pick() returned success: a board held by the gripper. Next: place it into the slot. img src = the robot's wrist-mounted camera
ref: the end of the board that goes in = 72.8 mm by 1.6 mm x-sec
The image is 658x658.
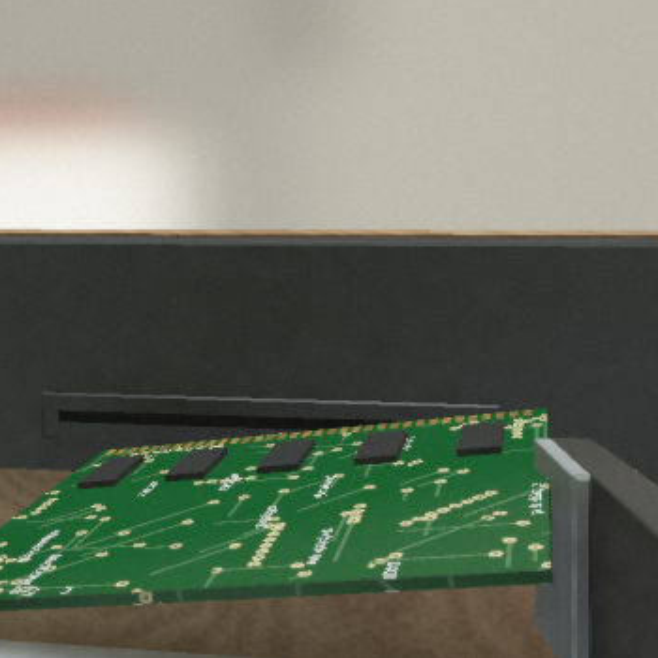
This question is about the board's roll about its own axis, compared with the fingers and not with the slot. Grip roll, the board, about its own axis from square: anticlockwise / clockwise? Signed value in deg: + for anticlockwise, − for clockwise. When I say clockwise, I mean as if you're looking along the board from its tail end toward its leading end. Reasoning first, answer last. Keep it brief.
Across its leading end, its midline runs from (112, 454) to (537, 414)
Square in the fingers, that would run from (109, 419) to (540, 453)
So it's rolled about 10° anticlockwise
Final answer: 10
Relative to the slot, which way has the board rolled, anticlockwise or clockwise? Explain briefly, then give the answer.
Across its leading end, its midline runs from (112, 454) to (537, 414)
Matched to the slot, that would run from (109, 420) to (540, 451)
So it's rolled about 9° anticlockwise
Final answer: anticlockwise
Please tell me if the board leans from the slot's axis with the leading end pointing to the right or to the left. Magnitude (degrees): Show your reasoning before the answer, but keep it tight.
Leading end at (312, 435)
50 mm back along its center line: (234, 541)
If it were straight, that would be at (291, 547)
The difference has a component of 57.9 px to the left
At about 8.42 px/mm, that's 57.9 / 8.42 = 6.9 mm
Its tail end leans asin(6.9 / 50) = 8° that way, so its leading end points to the right
Final answer: right, 8°
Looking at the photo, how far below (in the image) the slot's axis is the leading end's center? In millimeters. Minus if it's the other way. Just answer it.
-1.6
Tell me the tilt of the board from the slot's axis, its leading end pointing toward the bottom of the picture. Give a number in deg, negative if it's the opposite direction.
0
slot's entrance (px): (262, 422)
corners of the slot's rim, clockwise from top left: (63, 410), (475, 423), (475, 435), (63, 422)
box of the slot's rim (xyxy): [63, 410, 475, 435]
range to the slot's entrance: 20.5 cm
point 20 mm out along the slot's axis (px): (251, 455)
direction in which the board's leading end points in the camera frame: [0.31, -0.02, 0.95]
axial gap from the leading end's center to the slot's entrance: 12.4 mm
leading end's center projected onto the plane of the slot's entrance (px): (316, 416)
